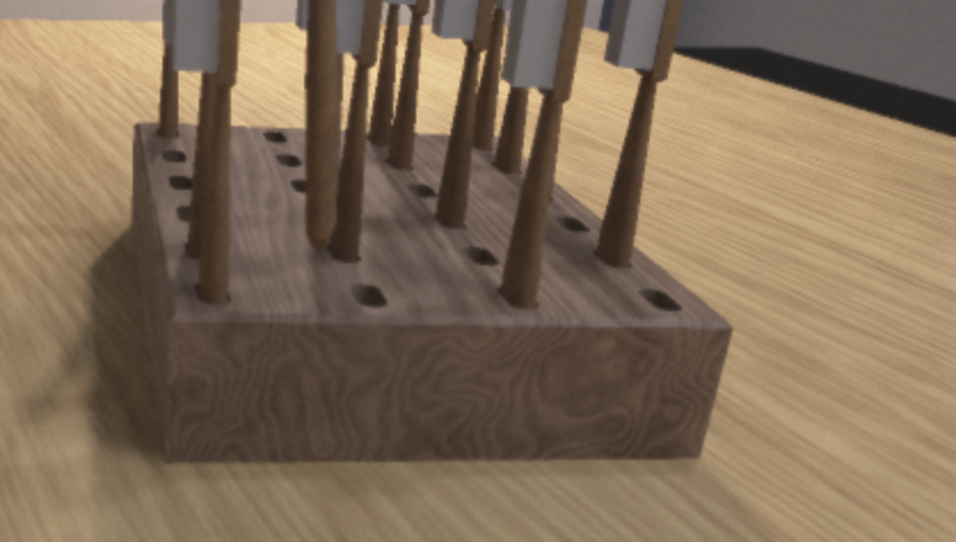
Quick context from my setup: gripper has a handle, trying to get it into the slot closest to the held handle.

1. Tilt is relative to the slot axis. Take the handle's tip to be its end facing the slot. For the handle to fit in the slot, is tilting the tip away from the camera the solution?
No
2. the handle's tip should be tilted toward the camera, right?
yes
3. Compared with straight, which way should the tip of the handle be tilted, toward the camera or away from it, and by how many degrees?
Toward the camera, 9°
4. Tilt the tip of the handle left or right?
Left
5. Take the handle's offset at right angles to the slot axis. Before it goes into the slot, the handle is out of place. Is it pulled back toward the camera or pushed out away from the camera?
Pushed out
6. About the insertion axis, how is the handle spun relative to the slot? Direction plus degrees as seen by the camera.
CW 20°
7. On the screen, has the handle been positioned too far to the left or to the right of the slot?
It has been positioned too far to the left.
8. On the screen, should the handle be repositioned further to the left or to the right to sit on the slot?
It should be repositioned further to the right.
